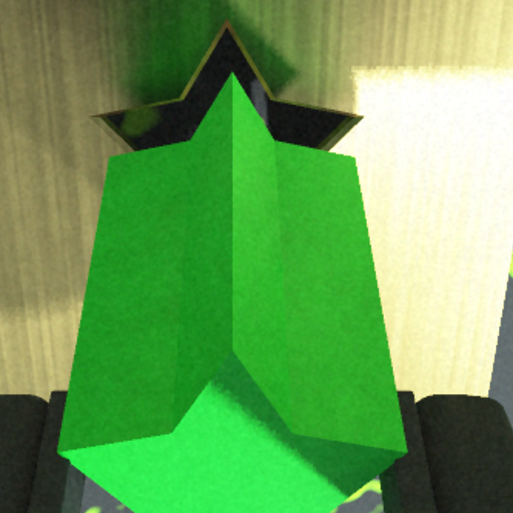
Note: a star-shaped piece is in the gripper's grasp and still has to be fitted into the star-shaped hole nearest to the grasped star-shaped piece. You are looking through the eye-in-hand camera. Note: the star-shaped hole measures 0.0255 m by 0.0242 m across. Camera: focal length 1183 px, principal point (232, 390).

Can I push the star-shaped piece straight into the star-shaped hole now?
Yes. It's lined up and straight, so push it straight in.

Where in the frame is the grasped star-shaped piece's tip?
(232, 192)

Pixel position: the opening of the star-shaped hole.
(227, 157)

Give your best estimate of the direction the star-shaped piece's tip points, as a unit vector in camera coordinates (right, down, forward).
[0.00, -0.62, 0.79]

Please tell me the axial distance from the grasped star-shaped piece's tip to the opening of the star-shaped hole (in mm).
7

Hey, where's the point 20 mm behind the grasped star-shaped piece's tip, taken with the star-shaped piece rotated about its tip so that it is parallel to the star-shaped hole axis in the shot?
(233, 308)

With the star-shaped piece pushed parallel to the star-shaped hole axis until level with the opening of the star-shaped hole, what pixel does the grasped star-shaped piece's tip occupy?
(231, 159)
